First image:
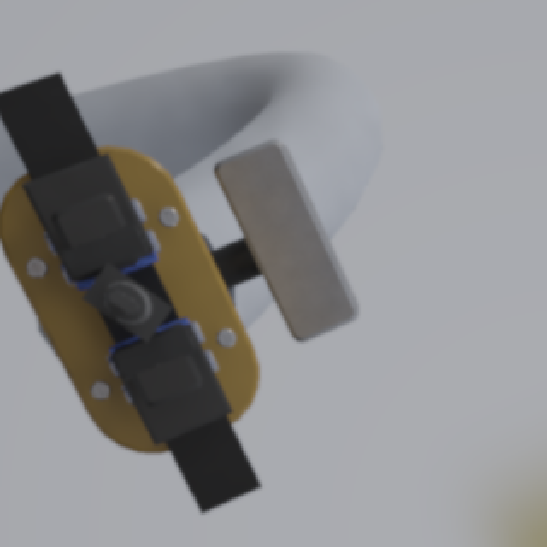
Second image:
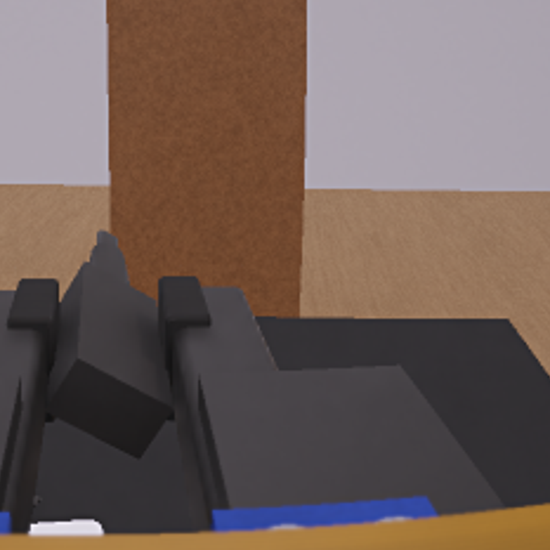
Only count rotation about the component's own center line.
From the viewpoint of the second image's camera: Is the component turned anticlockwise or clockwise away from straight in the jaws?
clockwise
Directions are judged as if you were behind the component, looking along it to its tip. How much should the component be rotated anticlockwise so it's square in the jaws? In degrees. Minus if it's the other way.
31
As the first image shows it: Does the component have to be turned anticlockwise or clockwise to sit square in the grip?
clockwise
